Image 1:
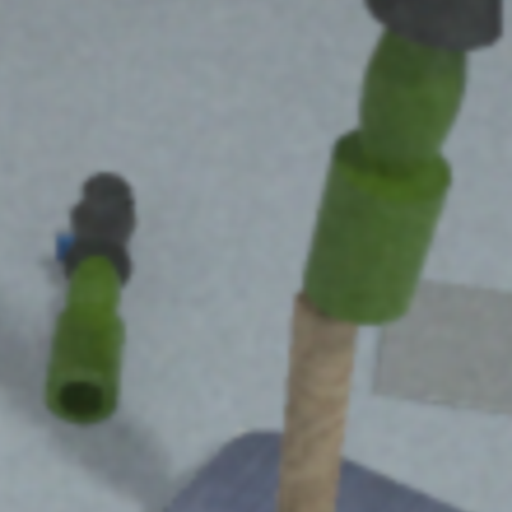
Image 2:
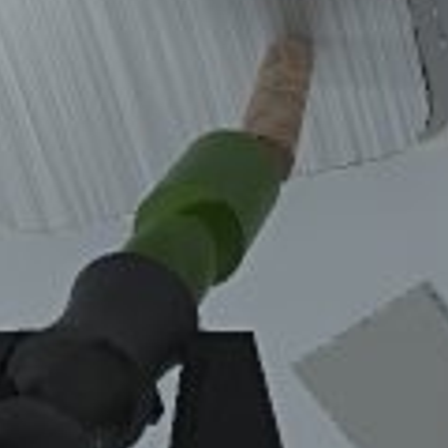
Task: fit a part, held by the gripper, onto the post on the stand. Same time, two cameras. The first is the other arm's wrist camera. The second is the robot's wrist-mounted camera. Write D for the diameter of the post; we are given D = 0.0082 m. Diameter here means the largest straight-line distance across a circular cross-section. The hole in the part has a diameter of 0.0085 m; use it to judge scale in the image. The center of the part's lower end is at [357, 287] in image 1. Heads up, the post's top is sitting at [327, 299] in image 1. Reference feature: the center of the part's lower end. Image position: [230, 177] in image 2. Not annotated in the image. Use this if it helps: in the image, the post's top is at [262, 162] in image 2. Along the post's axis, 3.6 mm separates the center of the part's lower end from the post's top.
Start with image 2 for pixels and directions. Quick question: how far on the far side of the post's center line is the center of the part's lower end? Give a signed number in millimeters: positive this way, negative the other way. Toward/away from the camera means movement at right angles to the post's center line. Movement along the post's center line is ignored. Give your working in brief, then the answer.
Image 2: leading end at [230, 177], post at [262, 162]
Image 1: leading end at [357, 287], post at [327, 299]
Let g be the gap along the axis, d the offset away from image 2's camera, and s the offset to the right in image 2
s ≈ -3.3 mm
In image 2 it looks 3.0 mm out along the axis: 0.37 g + 0.93 d + 0.02 s = 3.0
In image 1 it looks 1.8 mm out along the axis: 0.79 g + 0.35 d + 0.5 s = 1.8
Solving: g = 3.5 mm, d = 1.9 mm
=> 1.9
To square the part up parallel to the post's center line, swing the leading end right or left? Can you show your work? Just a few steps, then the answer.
Leading end at [230, 177]
50 mm back along its center line: [92, 372]
If it were straight, that would be at [167, 376]
The difference has a component of 73.8 px left
At about 10.74 px/mm, that's 73.8 / 10.74 = 6.9 mm
Its tail end leans asin(6.9 / 50) = 8° that way, so its leading end points right
=> Left
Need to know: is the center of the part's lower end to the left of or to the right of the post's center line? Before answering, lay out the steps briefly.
Leading end at [230, 177], post at [262, 162]
Gap along the axis ≈ 3.6 mm
Pushed straight on, it lands at [233, 167]
Its miss has a component of 25.6 px left
Scale that way ≈ 7.7 px/mm
Offset = 25.6 / 7.7 = 3.3 mm
=> Left
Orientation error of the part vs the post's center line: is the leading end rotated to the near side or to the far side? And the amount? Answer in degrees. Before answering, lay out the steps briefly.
Leading end at [230, 177]
50 mm back along its center line: [92, 372]
If it were straight, that would be at [167, 376]
The difference has a component of 19.7 px to the far side
At about 9.31 px/mm, that's 19.7 / 9.31 = 2.1 mm
Its tail end leans asin(2.1 / 50) = 2° that way, so its leading end points to the near side
=> Near side, 2°
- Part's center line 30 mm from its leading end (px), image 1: [415, 79]
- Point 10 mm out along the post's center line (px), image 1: [334, 231]
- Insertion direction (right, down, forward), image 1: [0.00, 0.64, 0.77]
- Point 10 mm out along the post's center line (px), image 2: [254, 191]
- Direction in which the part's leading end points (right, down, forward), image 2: [0.22, -0.36, 0.91]
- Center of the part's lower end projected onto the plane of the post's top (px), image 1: [355, 310]
